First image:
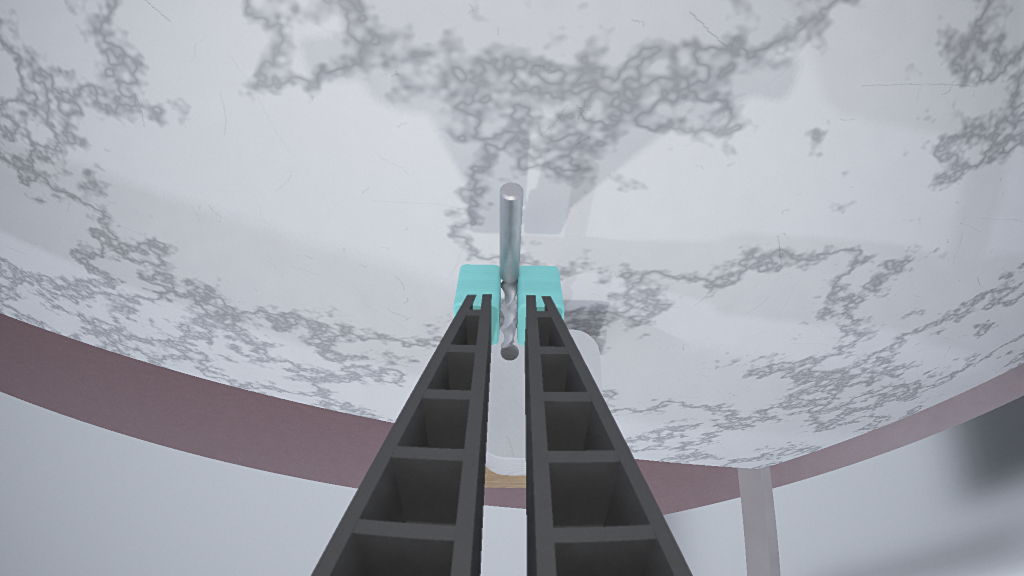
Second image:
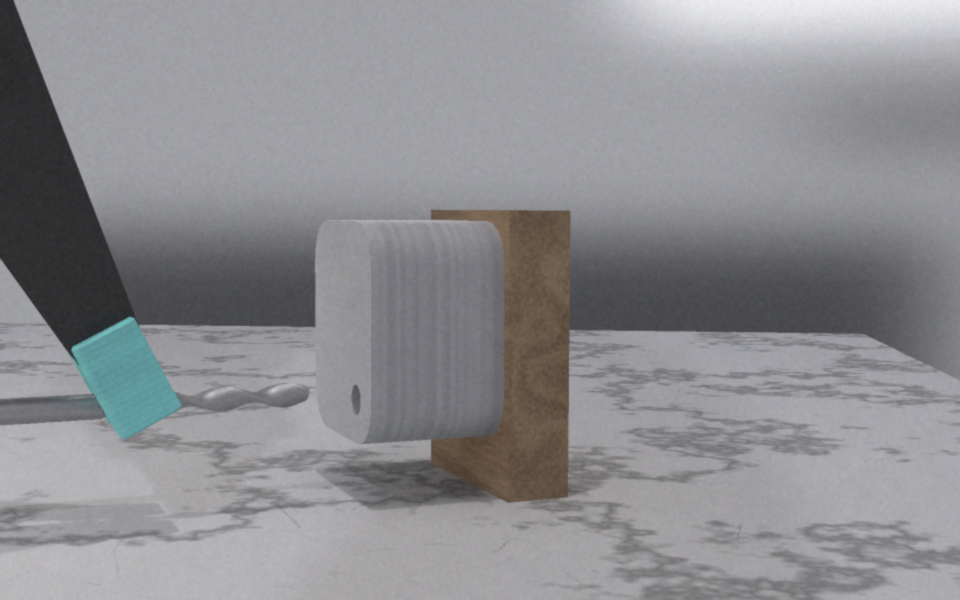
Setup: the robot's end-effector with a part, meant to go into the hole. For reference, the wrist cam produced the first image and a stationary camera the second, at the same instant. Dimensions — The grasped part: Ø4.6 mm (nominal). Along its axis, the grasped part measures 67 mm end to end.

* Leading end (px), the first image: [507, 343]
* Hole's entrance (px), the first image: [509, 352]
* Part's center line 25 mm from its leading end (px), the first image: [508, 301]
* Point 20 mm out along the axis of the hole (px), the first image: [510, 322]
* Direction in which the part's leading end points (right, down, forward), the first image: [-0.02, 0.53, 0.85]
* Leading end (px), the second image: [306, 394]
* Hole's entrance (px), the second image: [356, 399]
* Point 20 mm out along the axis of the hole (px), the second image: [253, 405]
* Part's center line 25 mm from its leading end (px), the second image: [172, 402]
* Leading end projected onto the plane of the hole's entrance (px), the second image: [357, 391]
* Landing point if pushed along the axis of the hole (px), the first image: [507, 357]
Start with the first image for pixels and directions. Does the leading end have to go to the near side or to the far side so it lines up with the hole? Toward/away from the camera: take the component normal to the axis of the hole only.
Far side
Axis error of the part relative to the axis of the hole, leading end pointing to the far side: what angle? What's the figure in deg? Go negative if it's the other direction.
0
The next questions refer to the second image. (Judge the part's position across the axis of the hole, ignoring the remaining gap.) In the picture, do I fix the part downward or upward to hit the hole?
Fix it downward in the picture.
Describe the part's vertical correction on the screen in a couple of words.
Move it down
